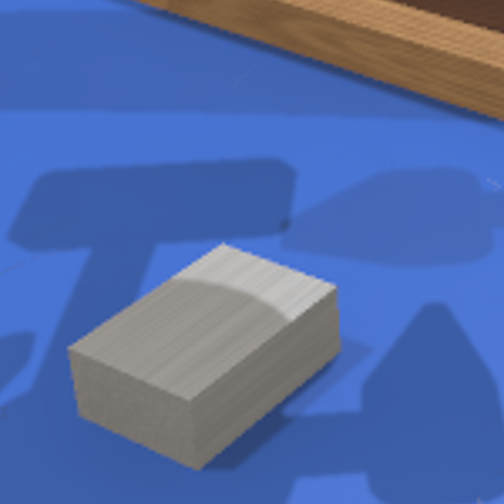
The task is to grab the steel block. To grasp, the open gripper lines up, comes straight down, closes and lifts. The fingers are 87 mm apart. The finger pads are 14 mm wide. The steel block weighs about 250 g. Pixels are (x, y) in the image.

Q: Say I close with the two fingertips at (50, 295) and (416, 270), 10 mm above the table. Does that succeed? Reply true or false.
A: false
